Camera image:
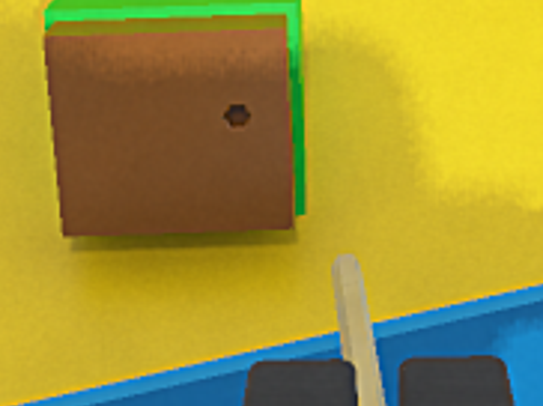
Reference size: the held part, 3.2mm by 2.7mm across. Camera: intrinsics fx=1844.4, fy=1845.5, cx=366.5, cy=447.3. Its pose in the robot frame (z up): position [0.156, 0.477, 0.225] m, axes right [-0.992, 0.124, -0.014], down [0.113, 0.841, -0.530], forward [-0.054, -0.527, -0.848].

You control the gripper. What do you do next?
Swing the held part's rear end 2° left, pivoting on its tip. Move the held part 15 mm left and 2 mm down in the image. Then push it straight in.

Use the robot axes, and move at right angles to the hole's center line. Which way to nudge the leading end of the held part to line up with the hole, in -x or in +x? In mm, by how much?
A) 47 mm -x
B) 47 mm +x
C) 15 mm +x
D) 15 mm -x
C

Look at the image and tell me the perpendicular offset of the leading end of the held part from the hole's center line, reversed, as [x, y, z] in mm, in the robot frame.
[15.2, -0.4, -1.4]

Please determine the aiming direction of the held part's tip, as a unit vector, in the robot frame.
[-0.04, -0.83, -0.55]

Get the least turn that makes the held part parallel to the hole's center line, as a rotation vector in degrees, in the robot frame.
[2, 1, -2]
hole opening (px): (237, 117)
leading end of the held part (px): (345, 266)
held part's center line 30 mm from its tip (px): (362, 374)
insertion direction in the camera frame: [-0.02, -0.39, 0.92]
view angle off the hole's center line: 13°
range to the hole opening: 27.3 cm
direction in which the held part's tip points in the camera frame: [-0.06, -0.41, 0.91]

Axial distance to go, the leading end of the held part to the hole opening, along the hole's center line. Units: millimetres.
Hard to tell when looking along the axis: about 56 to 84 mm. A look from the side would settle it.
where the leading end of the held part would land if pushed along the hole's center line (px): (340, 101)
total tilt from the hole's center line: 3°
